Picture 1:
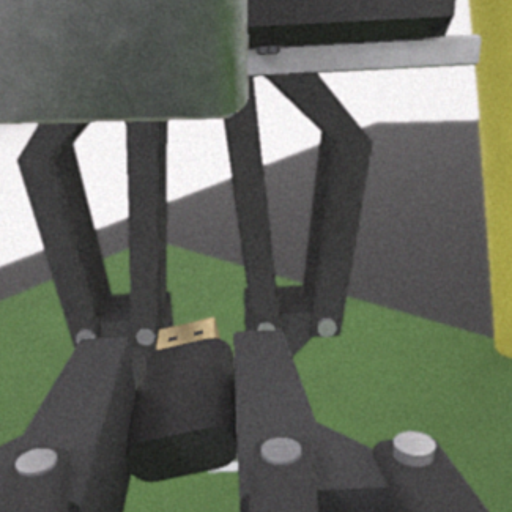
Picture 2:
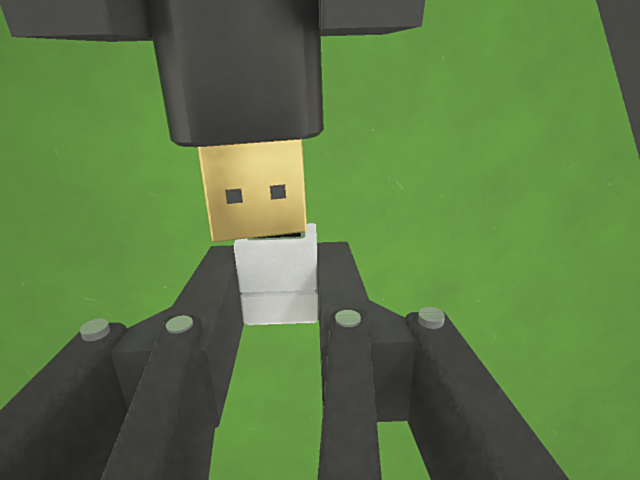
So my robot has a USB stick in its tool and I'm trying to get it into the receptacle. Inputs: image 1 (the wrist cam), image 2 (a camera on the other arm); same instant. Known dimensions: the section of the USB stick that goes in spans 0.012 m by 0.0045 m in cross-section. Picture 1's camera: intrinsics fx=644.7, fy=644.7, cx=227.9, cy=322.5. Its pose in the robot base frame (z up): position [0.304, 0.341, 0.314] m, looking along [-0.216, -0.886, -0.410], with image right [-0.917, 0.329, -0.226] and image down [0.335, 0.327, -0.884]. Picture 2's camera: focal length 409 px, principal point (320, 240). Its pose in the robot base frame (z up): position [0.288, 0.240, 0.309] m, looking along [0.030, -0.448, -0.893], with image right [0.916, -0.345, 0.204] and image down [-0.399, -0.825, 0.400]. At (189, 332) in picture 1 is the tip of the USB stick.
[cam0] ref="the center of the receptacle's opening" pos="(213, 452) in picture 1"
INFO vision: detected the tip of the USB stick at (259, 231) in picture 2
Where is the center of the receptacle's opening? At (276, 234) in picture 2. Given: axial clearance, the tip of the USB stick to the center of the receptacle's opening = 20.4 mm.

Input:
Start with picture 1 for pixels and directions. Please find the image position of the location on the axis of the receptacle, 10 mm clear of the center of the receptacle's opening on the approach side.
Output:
(213, 476)
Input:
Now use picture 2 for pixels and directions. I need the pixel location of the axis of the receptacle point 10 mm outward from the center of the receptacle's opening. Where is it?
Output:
(273, 196)
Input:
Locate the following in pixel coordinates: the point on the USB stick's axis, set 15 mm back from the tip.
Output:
(246, 112)
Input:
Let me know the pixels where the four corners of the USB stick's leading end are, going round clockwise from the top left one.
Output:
(212, 230), (301, 220), (307, 232), (212, 243)
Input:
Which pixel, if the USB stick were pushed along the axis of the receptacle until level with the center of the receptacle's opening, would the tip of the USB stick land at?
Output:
(270, 354)
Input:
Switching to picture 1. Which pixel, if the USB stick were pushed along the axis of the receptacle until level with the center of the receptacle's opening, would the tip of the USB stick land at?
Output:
(193, 296)
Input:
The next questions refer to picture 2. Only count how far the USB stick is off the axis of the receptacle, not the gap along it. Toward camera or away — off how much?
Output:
45.3 mm toward the camera.
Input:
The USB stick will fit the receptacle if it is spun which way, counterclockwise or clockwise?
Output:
clockwise
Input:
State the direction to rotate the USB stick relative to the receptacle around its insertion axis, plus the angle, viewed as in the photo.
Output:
clockwise, 11.0°
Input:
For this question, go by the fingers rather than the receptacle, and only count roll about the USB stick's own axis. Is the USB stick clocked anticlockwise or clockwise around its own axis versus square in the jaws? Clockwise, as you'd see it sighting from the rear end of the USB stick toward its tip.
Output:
Anticlockwise
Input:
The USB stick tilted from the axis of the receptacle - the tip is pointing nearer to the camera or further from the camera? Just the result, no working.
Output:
Nearer
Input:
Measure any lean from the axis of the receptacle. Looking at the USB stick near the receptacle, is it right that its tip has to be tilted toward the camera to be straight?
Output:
No
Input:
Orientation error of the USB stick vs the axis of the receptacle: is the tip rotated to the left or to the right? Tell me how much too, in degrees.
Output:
0.6° right
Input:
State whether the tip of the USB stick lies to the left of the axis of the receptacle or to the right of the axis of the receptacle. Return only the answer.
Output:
Left
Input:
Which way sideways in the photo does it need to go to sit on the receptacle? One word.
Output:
right
